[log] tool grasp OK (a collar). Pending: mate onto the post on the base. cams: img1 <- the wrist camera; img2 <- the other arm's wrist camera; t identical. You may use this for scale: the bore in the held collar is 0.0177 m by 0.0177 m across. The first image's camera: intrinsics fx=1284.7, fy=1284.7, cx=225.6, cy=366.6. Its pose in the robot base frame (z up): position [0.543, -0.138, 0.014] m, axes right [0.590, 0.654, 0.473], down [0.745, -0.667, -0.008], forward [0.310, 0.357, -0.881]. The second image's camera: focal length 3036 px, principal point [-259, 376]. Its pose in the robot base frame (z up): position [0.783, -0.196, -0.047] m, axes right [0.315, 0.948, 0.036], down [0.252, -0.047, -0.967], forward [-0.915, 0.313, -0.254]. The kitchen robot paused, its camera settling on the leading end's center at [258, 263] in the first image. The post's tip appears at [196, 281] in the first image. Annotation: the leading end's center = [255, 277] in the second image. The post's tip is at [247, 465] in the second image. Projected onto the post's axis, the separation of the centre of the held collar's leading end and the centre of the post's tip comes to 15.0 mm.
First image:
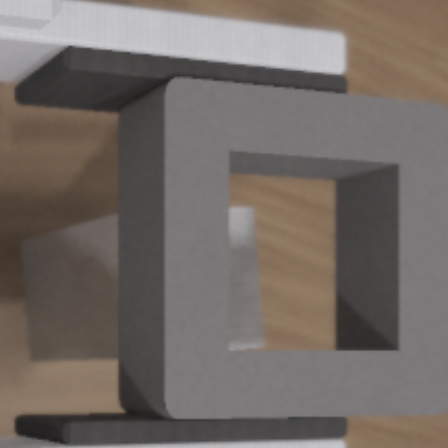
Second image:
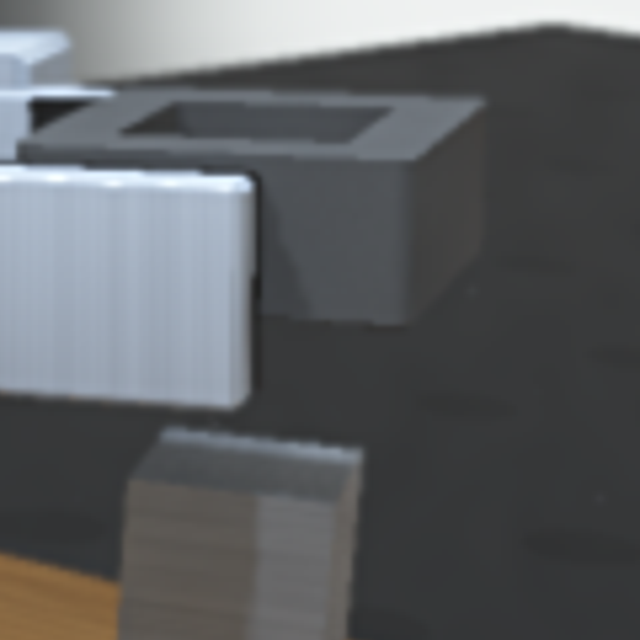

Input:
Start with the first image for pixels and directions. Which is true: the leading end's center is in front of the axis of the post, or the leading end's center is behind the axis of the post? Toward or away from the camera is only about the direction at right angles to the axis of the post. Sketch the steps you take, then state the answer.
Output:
The first image: leading end at [258, 263], post at [196, 281]
The second image: leading end at [255, 277], post at [247, 465]
Let g be the gap along the axis, d the offset away from the first image's camera, and s the offset downward in the first image
s ≈ -0.8 mm
In the first image it looks 6.3 mm out along the axis: 0.46 g + 0.89 d + 0.01 s = 6.3
In the second image it looks 14.7 mm out along the axis: 0.96 g - 0.02 d - 0.27 s = 14.7
Solving: g = 15.1 mm, d = -0.7 mm
So: In front
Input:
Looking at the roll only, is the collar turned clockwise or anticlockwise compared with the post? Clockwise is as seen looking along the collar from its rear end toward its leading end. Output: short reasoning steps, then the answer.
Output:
Across its leading end, its midline runs from [258, 114] to [258, 412]
Matched to the post, that would run from [246, 114] to [269, 411]
So it's rolled about 5° clockwise
So: Clockwise
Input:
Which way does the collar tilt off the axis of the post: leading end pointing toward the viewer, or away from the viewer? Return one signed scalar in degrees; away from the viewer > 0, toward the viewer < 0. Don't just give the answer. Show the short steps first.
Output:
If it were straight, the collar would be seen about 30° from end-on
It's seen about 26° from end-on
Its rear end leans 30 - 26 = 4° toward the viewer, so its leading end points away from the viewer
So: 4
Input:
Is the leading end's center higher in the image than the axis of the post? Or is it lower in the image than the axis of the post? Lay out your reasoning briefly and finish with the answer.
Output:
Leading end at [258, 263], post at [196, 281]
Gap along the axis ≈ 15.0 mm
Pushed straight on, it lands at [191, 274]
Its miss has a component of 7.5 px toward the top of the picture
Scale that way ≈ 9.04 px/mm
Offset = 7.5 / 9.04 = 0.8 mm
So: Higher
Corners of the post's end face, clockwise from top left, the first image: [125, 211], [253, 207], [264, 347], [137, 358]
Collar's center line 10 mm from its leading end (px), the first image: [304, 255]
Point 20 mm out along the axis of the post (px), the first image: [289, 267]
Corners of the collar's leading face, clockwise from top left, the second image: [12, 304], [125, 231], [484, 251], [408, 330]
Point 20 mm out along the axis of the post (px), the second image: [267, 217]
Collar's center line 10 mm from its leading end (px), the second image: [257, 150]
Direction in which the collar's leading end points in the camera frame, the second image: [0.03, 0.97, 0.24]
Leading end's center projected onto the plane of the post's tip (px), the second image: [240, 461]
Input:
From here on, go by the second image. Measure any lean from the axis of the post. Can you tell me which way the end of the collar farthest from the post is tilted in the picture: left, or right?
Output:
Left
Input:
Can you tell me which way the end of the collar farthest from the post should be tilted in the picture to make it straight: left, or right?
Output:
Right
